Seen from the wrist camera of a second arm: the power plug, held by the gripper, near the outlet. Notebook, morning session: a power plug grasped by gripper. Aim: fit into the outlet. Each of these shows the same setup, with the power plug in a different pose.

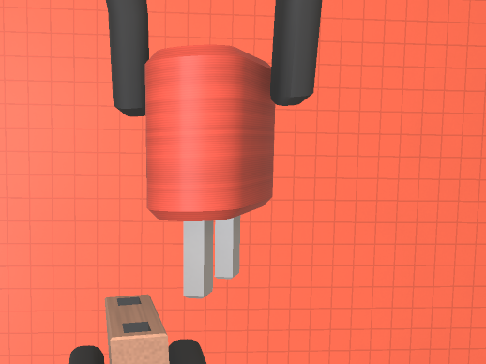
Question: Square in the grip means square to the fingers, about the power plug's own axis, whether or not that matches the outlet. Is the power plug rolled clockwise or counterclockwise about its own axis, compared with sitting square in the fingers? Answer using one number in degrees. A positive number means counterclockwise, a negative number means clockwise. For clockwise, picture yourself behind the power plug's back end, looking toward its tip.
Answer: -25

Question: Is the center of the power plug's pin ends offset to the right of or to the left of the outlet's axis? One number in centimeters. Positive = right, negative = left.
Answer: 1.64

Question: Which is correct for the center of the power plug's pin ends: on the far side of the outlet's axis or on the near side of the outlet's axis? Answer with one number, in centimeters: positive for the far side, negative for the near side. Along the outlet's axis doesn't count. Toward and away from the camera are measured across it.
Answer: 1.61
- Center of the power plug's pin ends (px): [213, 285]

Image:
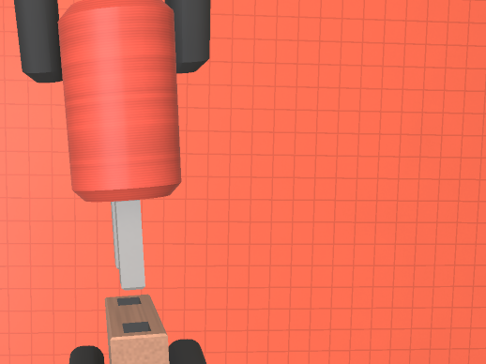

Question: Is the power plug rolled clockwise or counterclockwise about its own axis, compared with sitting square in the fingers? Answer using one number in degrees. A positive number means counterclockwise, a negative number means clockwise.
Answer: 0

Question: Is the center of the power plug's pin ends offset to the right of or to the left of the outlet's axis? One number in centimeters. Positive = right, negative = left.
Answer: -0.02

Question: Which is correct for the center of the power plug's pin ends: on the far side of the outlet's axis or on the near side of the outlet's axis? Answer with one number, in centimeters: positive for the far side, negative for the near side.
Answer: 0.03
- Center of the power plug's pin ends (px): [128, 276]

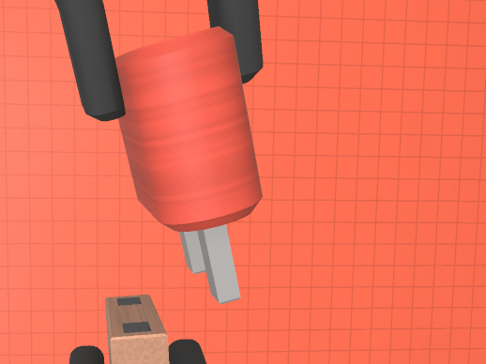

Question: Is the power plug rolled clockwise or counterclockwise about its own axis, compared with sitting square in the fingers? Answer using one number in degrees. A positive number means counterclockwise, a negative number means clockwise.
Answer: 0

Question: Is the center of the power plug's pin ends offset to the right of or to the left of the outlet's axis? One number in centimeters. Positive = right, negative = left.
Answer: 1.56

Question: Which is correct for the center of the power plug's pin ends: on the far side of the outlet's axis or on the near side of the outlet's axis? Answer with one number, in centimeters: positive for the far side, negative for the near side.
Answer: 0.69
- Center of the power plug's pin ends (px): [211, 282]

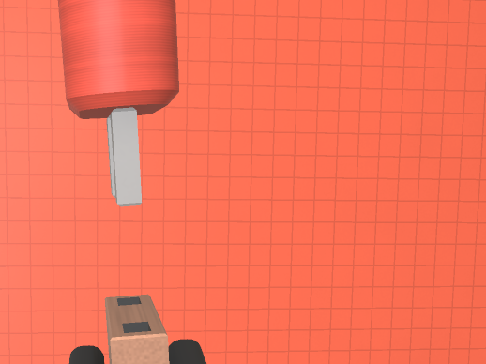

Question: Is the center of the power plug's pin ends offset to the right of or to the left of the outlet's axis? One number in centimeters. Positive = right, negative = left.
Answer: 0.00

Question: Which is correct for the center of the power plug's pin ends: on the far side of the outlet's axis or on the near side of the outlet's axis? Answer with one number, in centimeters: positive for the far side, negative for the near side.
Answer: 0.00
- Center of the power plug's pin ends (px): [125, 200]

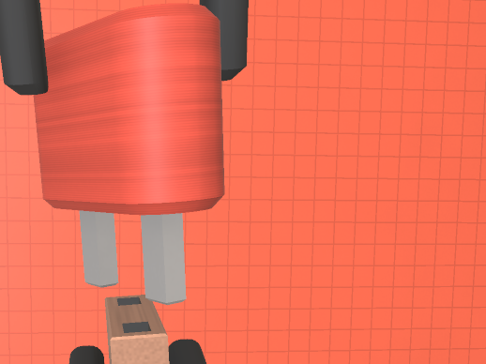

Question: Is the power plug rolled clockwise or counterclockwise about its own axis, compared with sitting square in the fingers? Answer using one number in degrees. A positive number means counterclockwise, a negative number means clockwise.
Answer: 29

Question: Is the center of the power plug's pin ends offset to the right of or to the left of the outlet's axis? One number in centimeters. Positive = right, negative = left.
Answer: 0.01

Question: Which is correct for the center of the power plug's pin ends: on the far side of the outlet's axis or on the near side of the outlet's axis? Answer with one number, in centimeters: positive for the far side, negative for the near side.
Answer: -0.46
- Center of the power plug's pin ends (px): [131, 292]
